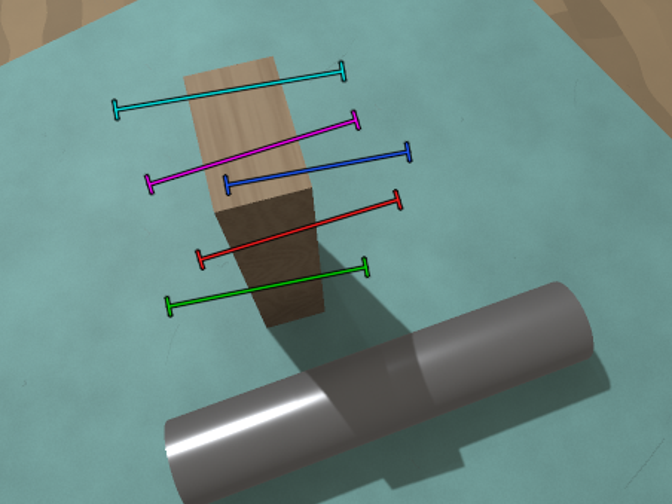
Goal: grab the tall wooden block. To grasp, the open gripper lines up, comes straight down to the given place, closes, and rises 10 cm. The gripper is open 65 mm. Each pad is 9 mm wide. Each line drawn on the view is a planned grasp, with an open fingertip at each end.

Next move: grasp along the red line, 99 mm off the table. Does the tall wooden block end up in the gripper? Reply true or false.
true
